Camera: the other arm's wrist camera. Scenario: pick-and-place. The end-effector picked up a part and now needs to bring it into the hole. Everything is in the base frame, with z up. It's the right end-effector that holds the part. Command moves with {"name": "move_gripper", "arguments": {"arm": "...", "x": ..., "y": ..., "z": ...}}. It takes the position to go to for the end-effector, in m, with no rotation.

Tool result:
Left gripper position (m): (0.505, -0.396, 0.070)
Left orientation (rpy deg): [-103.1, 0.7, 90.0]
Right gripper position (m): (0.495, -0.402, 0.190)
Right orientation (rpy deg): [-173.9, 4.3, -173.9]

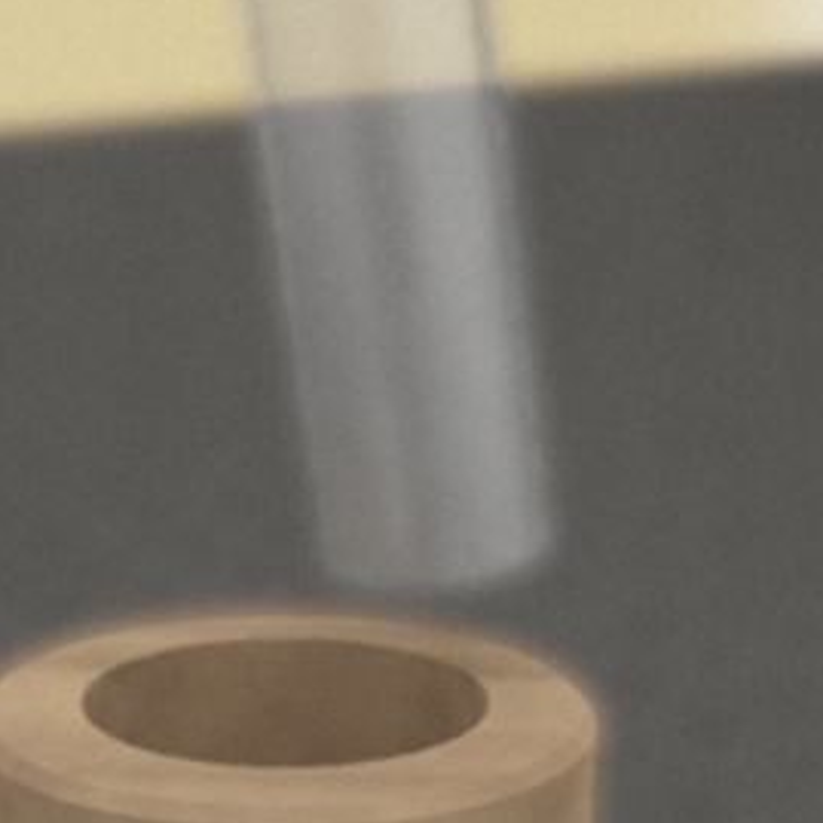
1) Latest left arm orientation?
[-103.1, 0.7, 90.0]

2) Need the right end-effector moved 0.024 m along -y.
{"name": "move_gripper", "arguments": {"arm": "right", "x": 0.495, "y": -0.426, "z": 0.190}}
